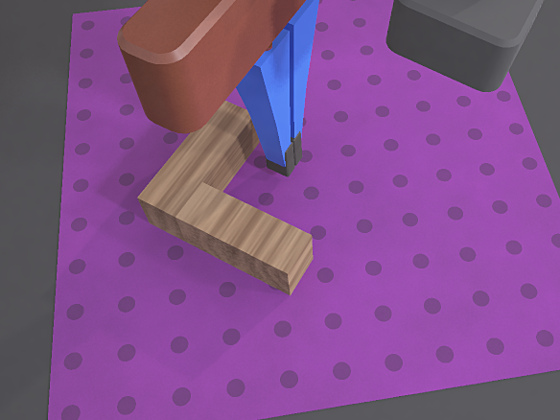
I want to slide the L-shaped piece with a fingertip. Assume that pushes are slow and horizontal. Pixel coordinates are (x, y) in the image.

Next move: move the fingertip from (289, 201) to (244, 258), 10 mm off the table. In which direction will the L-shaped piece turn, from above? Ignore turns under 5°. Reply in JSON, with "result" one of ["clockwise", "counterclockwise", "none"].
{"result": "clockwise"}
